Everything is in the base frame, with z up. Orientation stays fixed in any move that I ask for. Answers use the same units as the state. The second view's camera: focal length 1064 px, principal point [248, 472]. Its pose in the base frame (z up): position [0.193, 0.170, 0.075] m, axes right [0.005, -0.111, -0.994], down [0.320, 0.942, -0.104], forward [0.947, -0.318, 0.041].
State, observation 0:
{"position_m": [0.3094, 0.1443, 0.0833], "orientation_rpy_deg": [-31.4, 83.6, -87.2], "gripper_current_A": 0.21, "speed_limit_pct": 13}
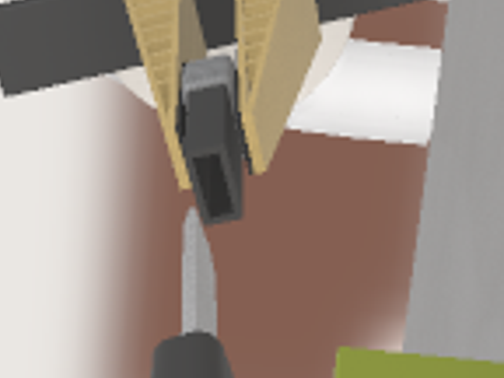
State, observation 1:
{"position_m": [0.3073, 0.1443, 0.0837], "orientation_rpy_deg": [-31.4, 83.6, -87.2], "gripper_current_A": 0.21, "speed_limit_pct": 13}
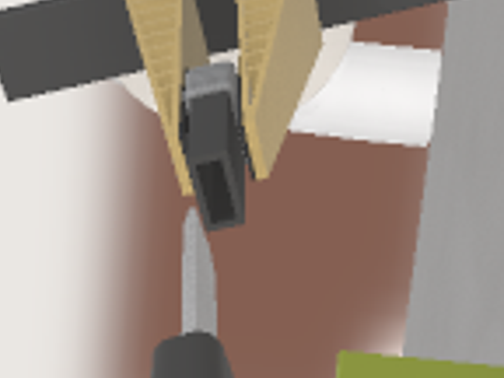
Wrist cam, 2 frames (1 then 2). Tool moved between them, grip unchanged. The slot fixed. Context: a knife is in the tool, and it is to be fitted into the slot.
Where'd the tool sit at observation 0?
[0.3094, 0.1443, 0.0833]
